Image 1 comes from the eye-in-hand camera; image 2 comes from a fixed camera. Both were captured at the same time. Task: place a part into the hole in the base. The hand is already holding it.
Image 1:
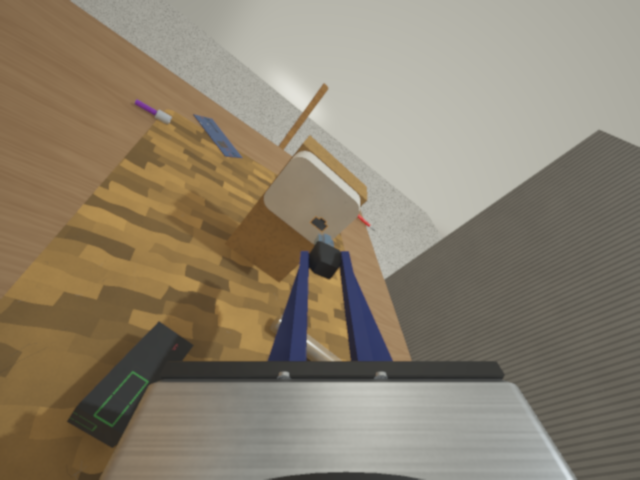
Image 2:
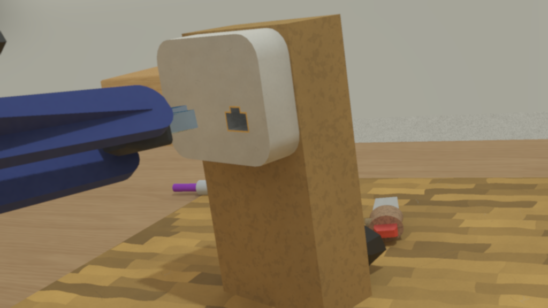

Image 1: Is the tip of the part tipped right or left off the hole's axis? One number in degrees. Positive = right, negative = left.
-8.9

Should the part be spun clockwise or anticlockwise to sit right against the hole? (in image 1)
clockwise

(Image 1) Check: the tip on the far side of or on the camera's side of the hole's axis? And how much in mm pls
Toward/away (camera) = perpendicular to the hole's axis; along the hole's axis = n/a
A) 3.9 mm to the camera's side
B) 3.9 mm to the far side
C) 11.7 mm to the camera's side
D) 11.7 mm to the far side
A
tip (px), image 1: (323, 240)
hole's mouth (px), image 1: (319, 224)
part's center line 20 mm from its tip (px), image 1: (324, 257)
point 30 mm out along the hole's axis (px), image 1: (312, 244)
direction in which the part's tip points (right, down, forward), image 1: [0.00, -0.54, 0.84]
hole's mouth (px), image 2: (236, 121)
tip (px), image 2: (185, 121)
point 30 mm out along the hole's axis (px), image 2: (175, 140)
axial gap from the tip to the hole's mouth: 27.0 mm
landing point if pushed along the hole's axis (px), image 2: (241, 105)
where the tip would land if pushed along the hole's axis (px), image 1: (328, 222)

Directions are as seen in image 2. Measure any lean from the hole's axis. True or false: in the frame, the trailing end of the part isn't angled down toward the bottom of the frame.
True

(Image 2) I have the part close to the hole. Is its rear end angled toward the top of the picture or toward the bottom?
Top
